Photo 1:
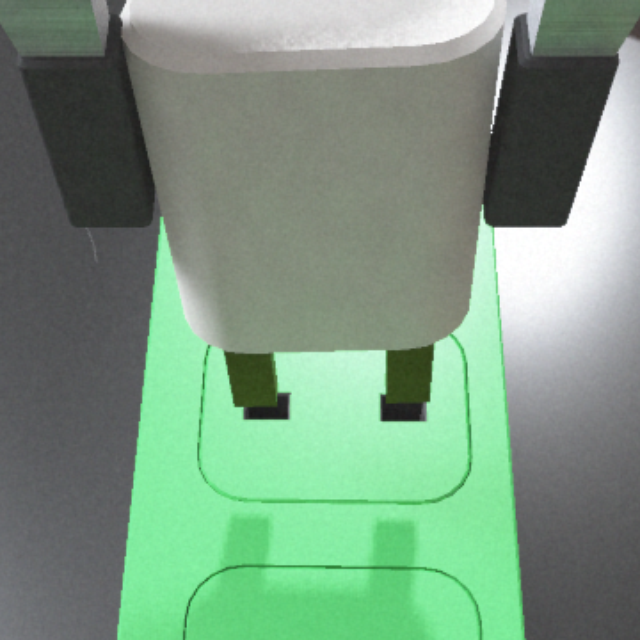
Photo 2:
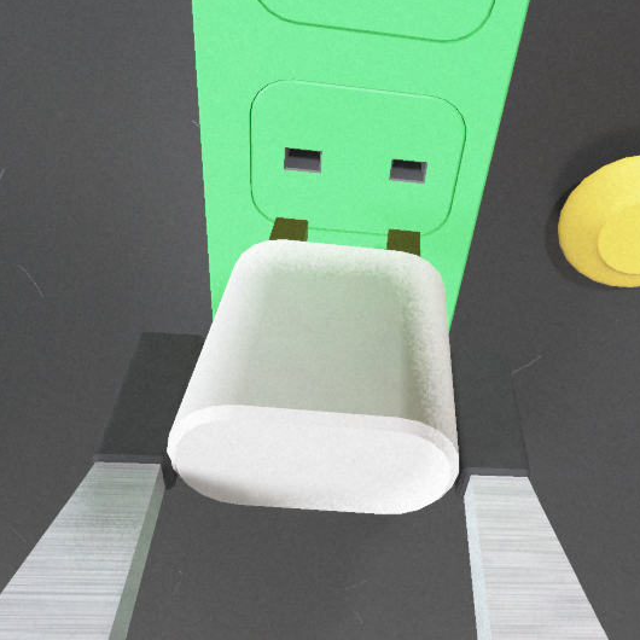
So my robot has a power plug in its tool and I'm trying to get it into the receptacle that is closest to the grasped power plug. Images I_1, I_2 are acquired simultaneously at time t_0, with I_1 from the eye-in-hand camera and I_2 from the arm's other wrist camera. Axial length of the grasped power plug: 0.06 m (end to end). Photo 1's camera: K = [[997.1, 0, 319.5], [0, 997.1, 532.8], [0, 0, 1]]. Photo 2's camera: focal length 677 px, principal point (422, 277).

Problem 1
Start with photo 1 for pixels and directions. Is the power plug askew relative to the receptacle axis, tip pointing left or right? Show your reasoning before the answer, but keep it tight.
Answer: Tip at (331, 395)
50 mm back along its center line: (315, 90)
If it were straight, that would be at (336, 124)
The difference has a component of 22.3 px left
At about 9.84 px/mm, that's 22.3 / 9.84 = 2.3 mm
Its back end leans asin(2.3 / 50) = 3° that way, so its tip points right
Answer: right
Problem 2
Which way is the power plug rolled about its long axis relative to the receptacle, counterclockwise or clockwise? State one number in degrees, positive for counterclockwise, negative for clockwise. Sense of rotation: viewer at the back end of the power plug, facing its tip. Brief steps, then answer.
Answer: Across its tip, its midline runs from (235, 398) to (428, 393)
Matched to the receptacle, that would run from (235, 397) to (428, 394)
So it's rolled about 1° counterclockwise
Answer: 1
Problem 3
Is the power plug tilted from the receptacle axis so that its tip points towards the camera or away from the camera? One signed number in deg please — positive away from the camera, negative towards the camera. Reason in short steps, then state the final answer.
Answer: Tip at (331, 395)
50 mm back along its center line: (315, 90)
If it were straight, that would be at (336, 124)
The difference has a component of 36.2 px away from the camera
At about 7.18 px/mm, that's 36.2 / 7.18 = 5.0 mm
Its back end leans asin(5.0 / 50) = 6° that way, so its tip points towards the camera
Answer: -6
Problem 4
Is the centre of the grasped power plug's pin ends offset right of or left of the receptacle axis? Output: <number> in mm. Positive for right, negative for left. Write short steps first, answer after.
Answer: Tip at (331, 395), receptacle at (335, 406)
Gap along the axis ≈ 14.0 mm
Pushed straight in, it lands at (330, 443)
Its miss has a component of 3.5 px left
Scale that way ≈ 6.25 px/mm
Offset = 3.5 / 6.25 = 0.6 mm
Answer: -0.6
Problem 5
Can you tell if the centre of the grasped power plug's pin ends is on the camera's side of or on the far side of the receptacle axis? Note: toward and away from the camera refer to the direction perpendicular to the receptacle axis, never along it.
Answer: camera's side
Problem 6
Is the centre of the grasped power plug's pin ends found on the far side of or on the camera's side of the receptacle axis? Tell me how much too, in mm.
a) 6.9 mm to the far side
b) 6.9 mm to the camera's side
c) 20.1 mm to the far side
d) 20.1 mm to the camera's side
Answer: b
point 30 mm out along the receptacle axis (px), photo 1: (338, 287)
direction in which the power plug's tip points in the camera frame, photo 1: [0.04, 0.51, 0.86]
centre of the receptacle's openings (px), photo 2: (356, 166)
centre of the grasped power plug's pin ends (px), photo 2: (348, 231)
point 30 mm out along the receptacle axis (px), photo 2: (351, 254)
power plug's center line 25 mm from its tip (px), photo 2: (337, 306)
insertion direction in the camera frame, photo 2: [-0.05, -0.64, 0.76]
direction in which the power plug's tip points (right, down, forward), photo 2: [-0.02, -0.56, 0.83]
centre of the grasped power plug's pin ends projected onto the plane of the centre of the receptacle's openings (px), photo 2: (350, 193)
